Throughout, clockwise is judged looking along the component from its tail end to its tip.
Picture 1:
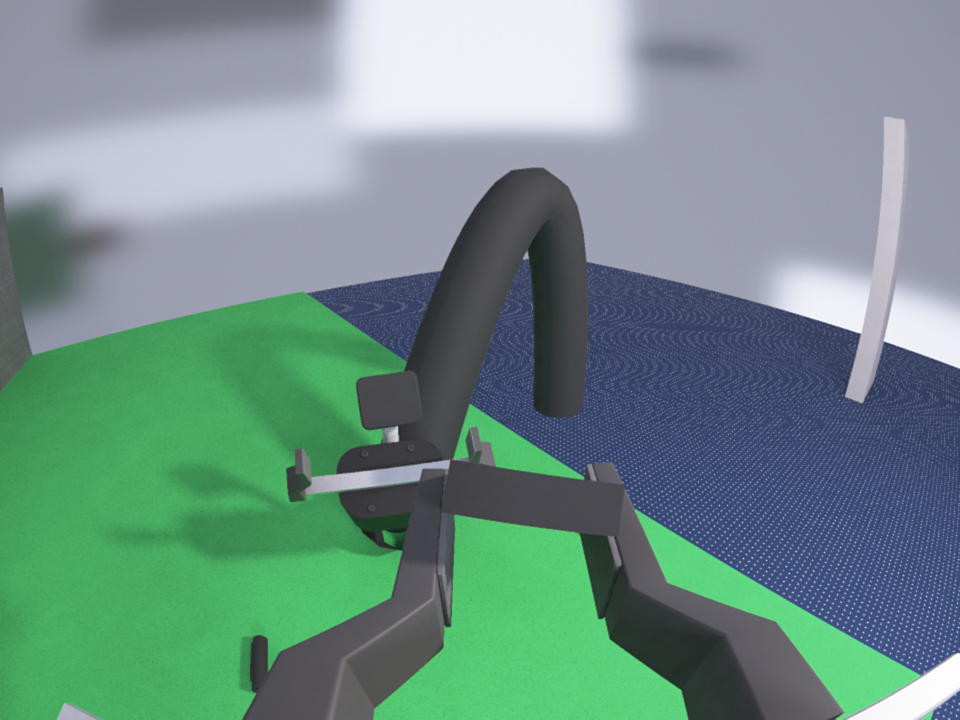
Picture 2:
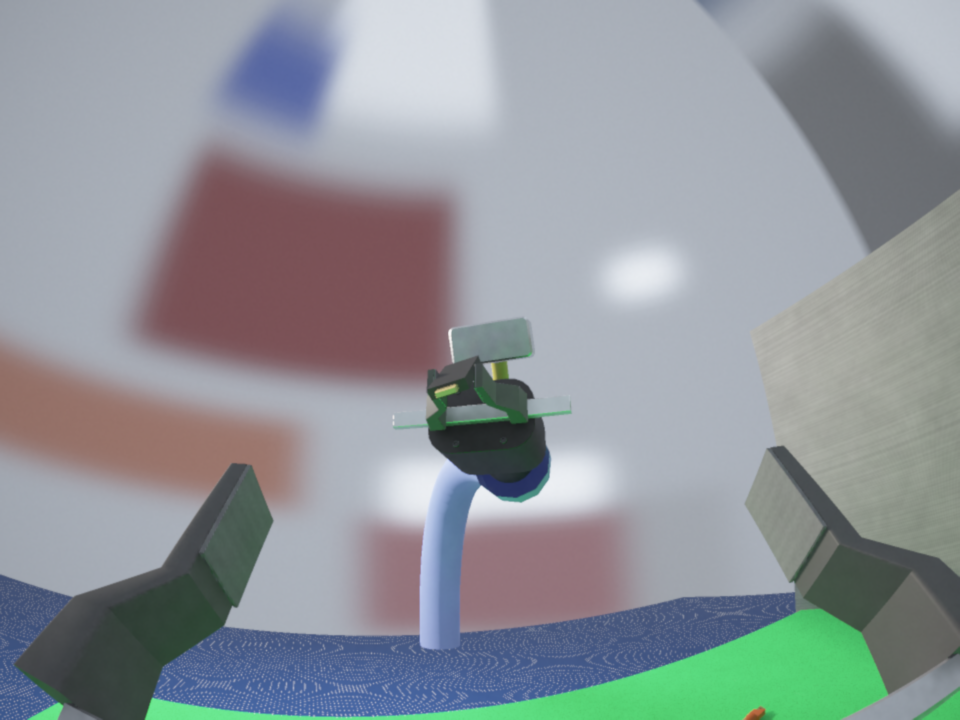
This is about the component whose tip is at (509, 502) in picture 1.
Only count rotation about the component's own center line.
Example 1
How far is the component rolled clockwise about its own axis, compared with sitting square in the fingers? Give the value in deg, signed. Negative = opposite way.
10.7

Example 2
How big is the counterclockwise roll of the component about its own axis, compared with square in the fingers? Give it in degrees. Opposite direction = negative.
-10.7
